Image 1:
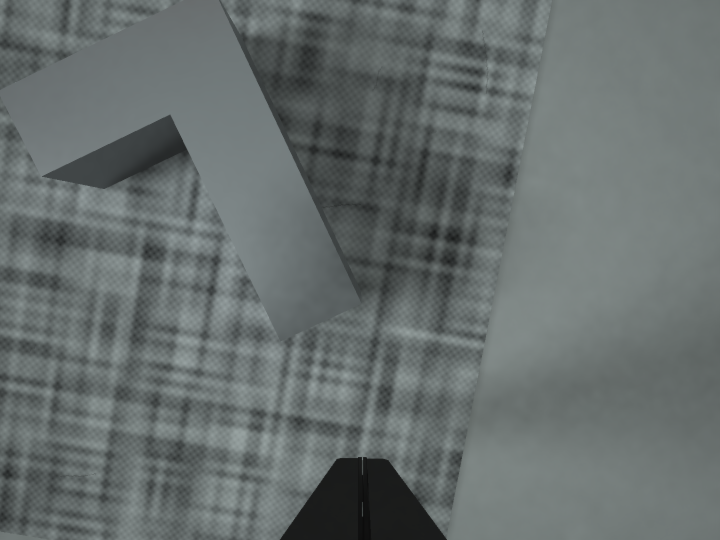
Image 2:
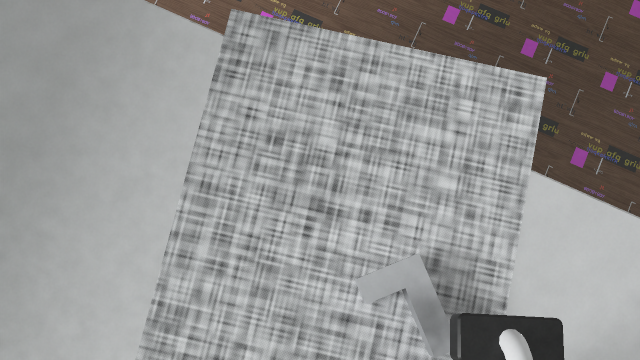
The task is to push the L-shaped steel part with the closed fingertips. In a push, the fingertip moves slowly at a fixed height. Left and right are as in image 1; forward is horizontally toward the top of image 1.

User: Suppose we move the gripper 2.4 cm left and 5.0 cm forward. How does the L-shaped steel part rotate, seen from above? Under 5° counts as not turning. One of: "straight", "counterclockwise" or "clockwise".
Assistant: straight

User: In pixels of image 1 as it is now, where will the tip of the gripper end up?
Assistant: [267, 271]

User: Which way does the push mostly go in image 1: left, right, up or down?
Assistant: up

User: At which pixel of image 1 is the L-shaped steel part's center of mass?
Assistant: [217, 159]

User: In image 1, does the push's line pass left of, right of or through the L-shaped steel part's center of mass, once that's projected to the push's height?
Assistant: Through it

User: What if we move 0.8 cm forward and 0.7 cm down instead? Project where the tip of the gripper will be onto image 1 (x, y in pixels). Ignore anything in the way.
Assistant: [361, 421]
